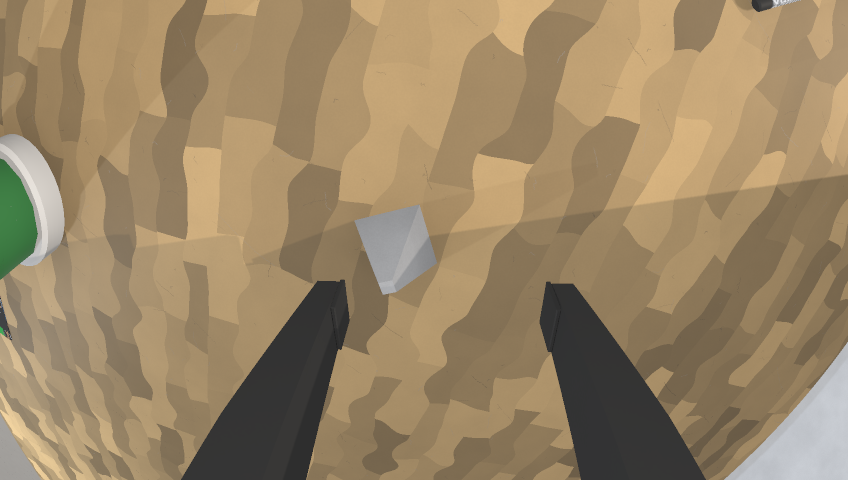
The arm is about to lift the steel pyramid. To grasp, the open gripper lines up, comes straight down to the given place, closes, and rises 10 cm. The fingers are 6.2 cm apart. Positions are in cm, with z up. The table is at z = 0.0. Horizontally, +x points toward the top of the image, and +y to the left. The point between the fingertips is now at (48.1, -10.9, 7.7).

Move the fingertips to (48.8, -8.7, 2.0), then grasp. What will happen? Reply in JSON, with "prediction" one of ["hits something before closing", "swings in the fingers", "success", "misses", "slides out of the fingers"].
{"prediction": "misses"}

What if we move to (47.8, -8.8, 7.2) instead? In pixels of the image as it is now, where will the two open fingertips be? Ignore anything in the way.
(290, 296) and (476, 301)

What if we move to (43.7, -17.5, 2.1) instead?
(513, 309) and (631, 306)

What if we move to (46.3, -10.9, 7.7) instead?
(352, 342) and (534, 344)

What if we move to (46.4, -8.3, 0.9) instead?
(323, 244) and (453, 246)

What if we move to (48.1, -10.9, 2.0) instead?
(372, 223) and (516, 225)

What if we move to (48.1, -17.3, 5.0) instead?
(533, 260) and (676, 260)

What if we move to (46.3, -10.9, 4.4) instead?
(366, 289) and (520, 291)

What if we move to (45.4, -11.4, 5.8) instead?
(376, 328) and (536, 329)
